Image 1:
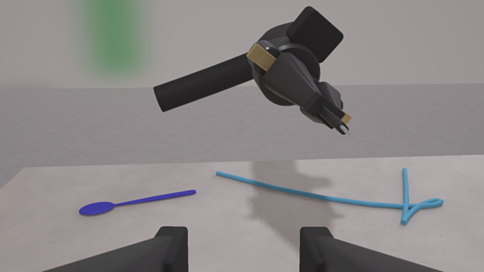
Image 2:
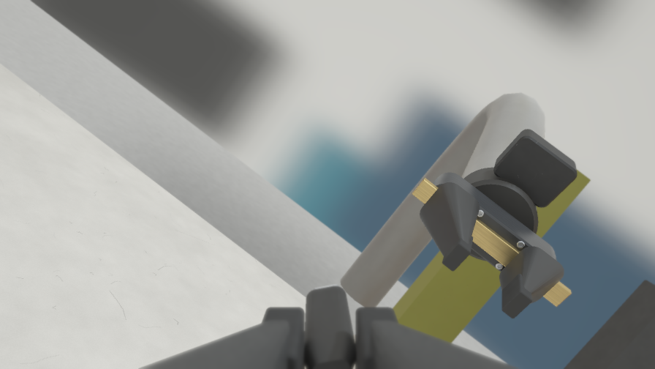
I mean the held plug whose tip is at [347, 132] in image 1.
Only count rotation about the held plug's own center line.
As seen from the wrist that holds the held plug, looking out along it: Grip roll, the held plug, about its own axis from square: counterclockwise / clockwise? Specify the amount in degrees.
counterclockwise, 10°
